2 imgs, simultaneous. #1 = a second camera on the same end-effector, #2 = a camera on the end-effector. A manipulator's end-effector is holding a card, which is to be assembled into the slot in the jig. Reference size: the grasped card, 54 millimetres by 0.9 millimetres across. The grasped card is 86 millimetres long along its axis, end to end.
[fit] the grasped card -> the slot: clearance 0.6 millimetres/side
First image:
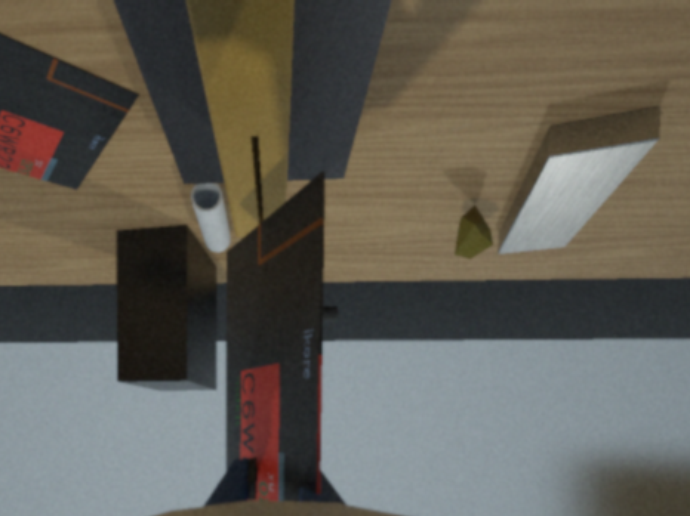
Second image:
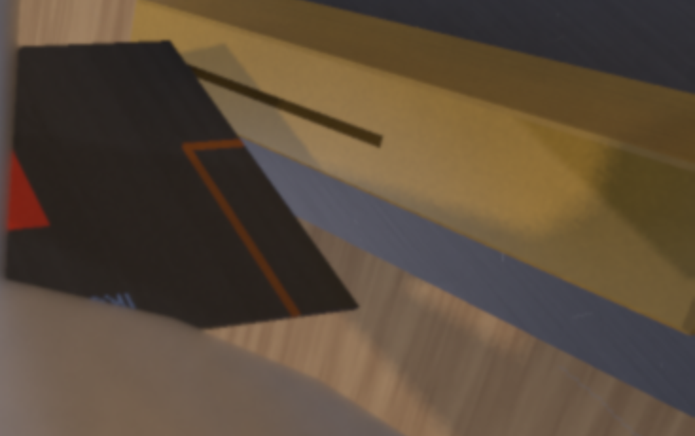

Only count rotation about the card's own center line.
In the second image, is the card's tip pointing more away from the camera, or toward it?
away
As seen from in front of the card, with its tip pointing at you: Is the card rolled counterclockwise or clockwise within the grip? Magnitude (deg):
counterclockwise, 28.7°
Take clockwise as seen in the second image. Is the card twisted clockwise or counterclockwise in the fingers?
clockwise
